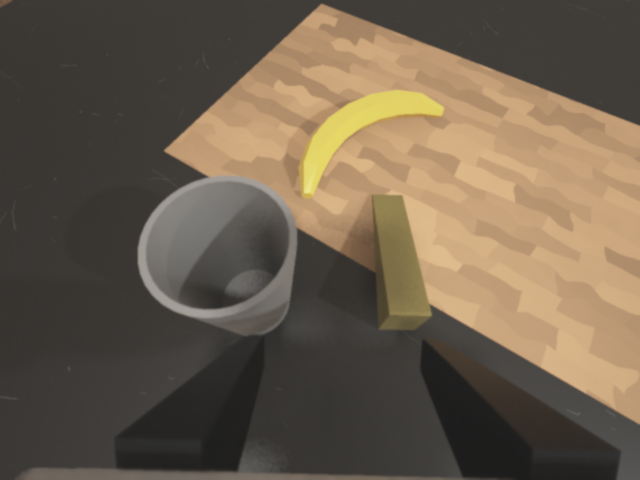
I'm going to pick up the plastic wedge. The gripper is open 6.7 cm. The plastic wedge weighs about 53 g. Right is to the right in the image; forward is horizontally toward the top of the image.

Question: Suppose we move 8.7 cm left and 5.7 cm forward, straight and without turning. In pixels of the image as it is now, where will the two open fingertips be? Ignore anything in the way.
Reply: (98, 232) and (232, 235)

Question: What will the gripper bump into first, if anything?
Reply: The cup

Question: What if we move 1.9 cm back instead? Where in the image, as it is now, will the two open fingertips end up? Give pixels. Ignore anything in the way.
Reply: (261, 399) and (427, 403)

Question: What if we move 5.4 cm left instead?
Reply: (138, 349) and (294, 353)
